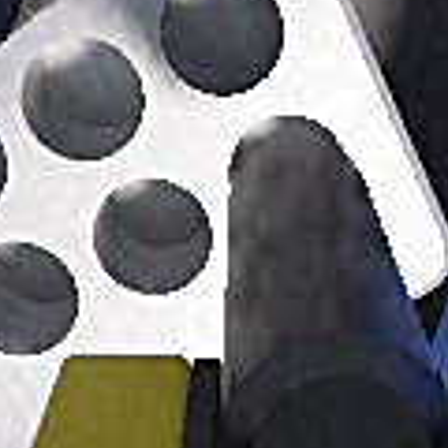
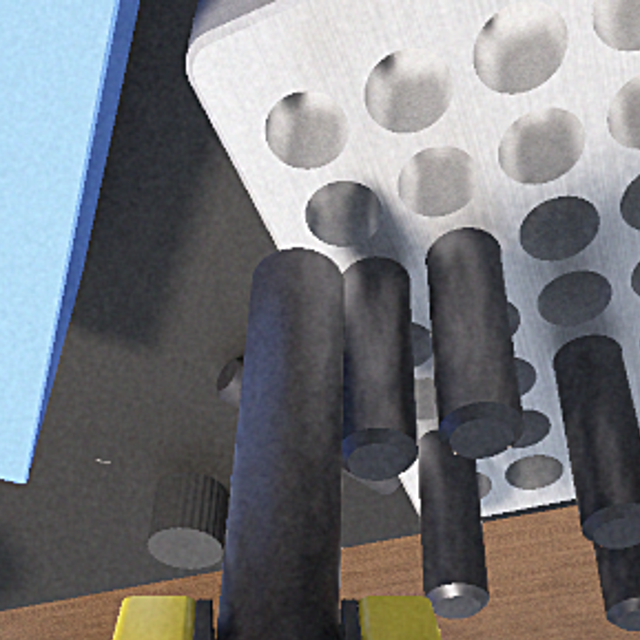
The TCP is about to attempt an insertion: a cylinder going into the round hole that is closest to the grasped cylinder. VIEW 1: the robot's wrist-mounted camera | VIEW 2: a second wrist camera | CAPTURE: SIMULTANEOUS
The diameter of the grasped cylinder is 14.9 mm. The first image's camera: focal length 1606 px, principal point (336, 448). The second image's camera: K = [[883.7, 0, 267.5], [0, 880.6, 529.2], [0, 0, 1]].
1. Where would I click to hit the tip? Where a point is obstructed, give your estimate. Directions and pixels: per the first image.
(298, 204)

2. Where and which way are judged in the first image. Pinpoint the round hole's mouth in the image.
(288, 174)

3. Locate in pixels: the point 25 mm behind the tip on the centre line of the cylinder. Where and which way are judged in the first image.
(308, 262)

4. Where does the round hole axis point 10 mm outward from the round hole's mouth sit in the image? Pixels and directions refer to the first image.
(290, 190)

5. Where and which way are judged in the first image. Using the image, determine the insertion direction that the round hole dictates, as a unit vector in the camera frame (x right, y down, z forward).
[-0.06, -0.35, 0.93]

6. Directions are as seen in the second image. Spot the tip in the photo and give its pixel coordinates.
(298, 277)

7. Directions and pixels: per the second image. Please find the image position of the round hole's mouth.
(306, 131)

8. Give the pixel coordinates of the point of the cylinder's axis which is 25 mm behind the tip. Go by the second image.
(291, 390)

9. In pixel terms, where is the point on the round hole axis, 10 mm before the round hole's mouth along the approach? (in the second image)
(304, 164)

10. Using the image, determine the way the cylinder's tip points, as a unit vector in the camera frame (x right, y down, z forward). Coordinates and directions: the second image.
[0.06, -0.83, 0.56]

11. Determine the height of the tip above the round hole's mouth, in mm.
35.4

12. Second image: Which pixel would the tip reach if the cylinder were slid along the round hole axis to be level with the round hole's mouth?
(305, 149)

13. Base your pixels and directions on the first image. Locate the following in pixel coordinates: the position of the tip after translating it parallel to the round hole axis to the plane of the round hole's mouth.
(288, 145)

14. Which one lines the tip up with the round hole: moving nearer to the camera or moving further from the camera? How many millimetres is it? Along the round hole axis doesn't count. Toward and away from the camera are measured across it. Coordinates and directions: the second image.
3.6 mm nearer
